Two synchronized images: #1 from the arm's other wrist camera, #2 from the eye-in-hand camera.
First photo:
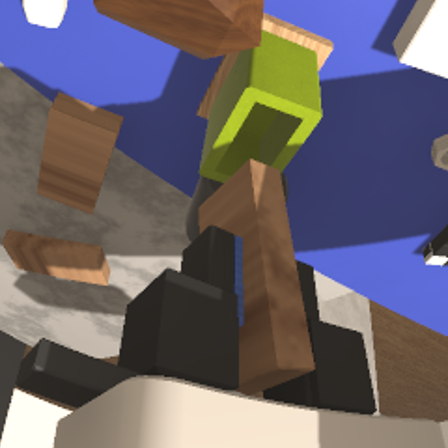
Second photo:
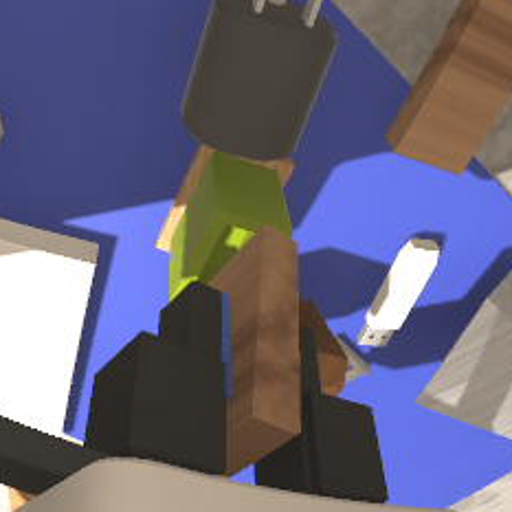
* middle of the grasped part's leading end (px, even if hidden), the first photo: [237, 188]
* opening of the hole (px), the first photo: [256, 146]
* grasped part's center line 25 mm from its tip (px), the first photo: [245, 266]
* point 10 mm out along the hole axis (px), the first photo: [254, 173]
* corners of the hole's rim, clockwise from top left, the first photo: [255, 101], [303, 119], [257, 184], [214, 170]
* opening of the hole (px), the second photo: [228, 271]
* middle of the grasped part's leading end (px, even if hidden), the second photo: [249, 264]
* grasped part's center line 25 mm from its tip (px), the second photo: [243, 335]
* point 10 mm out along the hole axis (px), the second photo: [230, 297]
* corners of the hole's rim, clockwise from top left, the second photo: [225, 224], [275, 238], [230, 312], [185, 301]
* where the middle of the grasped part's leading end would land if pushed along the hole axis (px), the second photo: [246, 245]
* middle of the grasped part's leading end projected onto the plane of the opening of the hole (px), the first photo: [239, 168]
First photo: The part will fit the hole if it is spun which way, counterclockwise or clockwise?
counterclockwise
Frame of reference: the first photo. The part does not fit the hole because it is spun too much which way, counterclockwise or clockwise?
clockwise
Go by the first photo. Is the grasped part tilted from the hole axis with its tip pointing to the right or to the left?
left
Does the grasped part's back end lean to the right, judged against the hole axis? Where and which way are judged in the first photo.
yes
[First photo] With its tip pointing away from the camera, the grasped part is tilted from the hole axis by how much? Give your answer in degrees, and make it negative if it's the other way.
-3
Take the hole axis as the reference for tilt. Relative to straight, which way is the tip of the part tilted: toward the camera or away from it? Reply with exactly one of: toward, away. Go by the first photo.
toward
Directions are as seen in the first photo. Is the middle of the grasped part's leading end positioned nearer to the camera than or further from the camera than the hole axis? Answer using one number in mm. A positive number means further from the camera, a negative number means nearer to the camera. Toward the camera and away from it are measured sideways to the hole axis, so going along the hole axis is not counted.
9.8
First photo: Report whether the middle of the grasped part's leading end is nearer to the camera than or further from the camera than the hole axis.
further
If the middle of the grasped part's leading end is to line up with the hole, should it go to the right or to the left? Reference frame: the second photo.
left
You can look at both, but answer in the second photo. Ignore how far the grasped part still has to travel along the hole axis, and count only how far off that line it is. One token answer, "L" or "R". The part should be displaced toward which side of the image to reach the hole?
L
